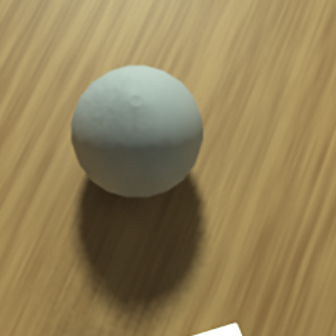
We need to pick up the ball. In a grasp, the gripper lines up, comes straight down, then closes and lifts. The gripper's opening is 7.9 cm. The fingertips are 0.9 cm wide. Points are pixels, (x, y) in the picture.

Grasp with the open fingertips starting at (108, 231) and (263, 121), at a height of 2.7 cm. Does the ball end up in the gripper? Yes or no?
No
